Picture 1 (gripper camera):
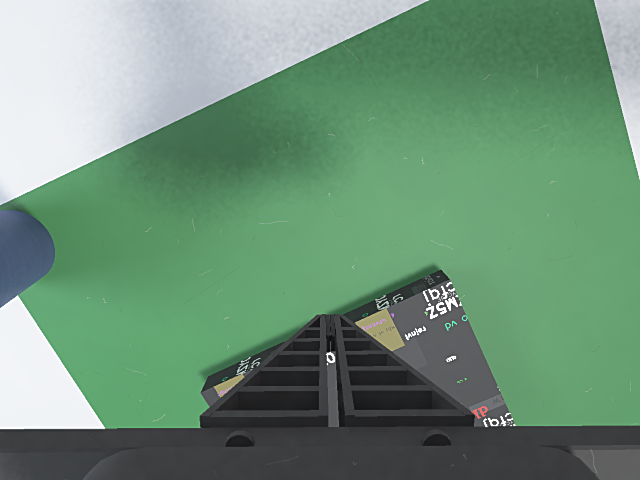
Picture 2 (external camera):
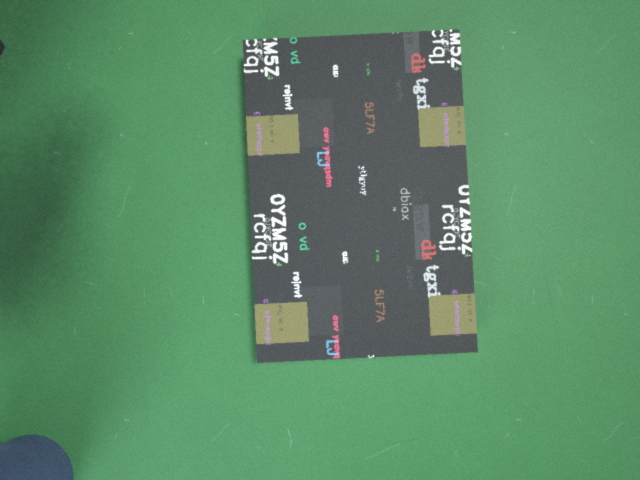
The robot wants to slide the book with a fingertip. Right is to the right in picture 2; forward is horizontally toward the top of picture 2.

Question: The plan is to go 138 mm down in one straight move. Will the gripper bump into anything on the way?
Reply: No
